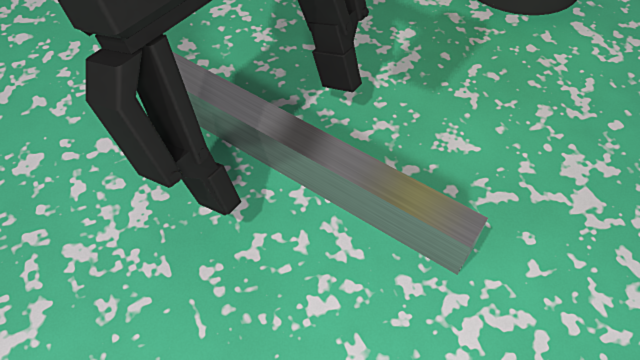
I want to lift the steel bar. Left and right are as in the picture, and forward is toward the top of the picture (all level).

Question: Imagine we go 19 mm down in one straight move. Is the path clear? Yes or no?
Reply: No
